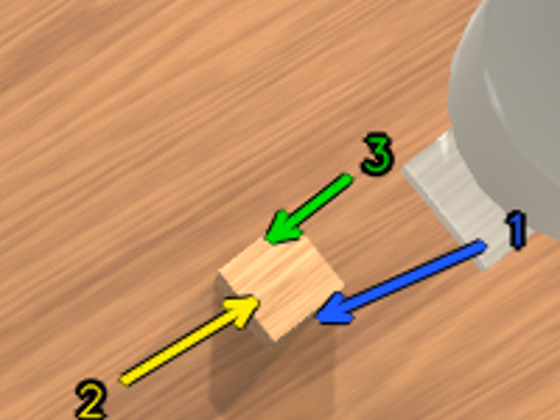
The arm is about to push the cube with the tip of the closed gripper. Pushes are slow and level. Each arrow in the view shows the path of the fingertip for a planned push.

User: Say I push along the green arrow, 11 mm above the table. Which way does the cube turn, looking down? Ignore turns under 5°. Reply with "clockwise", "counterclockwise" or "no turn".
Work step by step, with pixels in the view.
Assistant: The push goes from [347, 179] to [272, 237].
In the view, it goes mostly left.
The center of mass is at [278, 284].
The push's line passes above the center of mass.
Pushing left, above the center of mass, turns it counterclockwise.
Answer: counterclockwise
